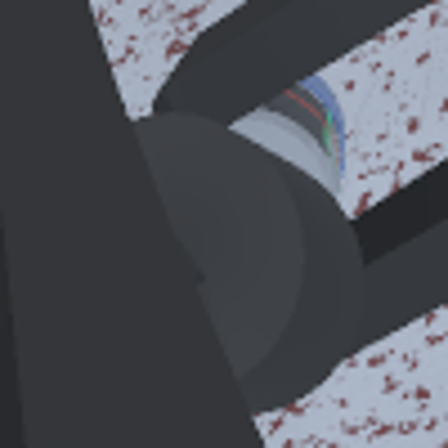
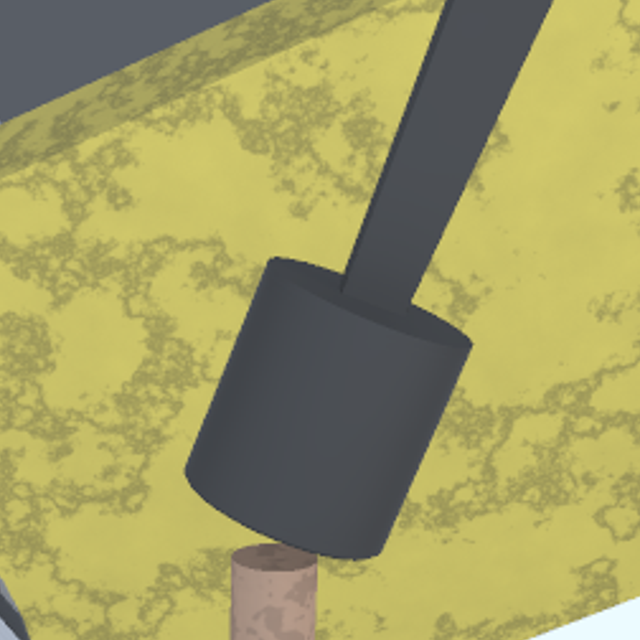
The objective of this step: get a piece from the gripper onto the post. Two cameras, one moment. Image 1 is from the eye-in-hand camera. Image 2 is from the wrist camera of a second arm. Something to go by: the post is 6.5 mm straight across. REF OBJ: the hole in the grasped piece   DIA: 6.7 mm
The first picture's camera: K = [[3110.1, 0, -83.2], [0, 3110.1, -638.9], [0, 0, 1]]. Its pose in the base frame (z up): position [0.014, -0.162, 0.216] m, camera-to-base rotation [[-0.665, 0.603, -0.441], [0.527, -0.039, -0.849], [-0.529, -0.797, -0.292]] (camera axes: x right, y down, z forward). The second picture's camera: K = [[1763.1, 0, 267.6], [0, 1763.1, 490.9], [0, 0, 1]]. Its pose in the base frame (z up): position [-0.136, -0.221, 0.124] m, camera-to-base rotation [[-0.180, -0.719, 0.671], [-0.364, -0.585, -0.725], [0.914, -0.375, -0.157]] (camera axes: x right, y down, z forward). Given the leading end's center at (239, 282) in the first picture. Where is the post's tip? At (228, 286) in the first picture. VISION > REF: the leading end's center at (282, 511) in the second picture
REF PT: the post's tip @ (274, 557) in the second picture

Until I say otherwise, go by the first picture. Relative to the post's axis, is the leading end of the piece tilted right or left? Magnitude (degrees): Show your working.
Leading end at (239, 282)
10 mm back along its center line: (198, 265)
If it were straight, that would be at (231, 318)
The difference has a component of 33.4 px left
At about 17.09 px/mm, that's 33.4 / 17.09 = 2.0 mm
Its back end leans asin(2.0 / 10) = 12° that way, so its leading end points right
Answer: right, 12°
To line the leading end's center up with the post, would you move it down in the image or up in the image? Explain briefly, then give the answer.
Leading end at (239, 282), post at (228, 286)
Gap along the axis ≈ 4.1 mm
Pushed straight on, it lands at (242, 268)
Its miss has a component of 18.7 px up in the image
Scale that way ≈ 16.18 px/mm
Offset = 18.7 / 16.18 = 1.2 mm
Answer: down
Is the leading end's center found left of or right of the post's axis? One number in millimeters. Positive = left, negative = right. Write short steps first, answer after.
Leading end at (239, 282), post at (228, 286)
Gap along the axis ≈ 4.1 mm
Pushed straight on, it lands at (242, 268)
Its miss has a component of 14.4 px right
Scale that way ≈ 15.94 px/mm
Offset = 14.4 / 15.94 = 0.9 mm
Answer: -0.9
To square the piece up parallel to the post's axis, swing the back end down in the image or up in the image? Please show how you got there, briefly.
Leading end at (239, 282)
10 mm back along its center line: (198, 265)
If it were straight, that would be at (231, 318)
The difference has a component of 49.9 px up in the image
At about 17.37 px/mm, that's 49.9 / 17.37 = 2.9 mm
Its back end leans asin(2.9 / 10) = 17° that way, so its leading end points down in the image
Answer: down
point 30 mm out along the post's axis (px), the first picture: (200, 407)
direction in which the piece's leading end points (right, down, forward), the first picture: [0.33, 0.36, 0.87]
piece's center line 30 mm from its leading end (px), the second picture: (445, 125)
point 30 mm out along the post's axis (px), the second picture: (286, 151)
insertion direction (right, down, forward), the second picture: [-0.03, 0.96, 0.29]
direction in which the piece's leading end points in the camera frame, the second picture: [-0.37, 0.89, 0.27]
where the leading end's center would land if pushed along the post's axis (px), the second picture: (280, 563)
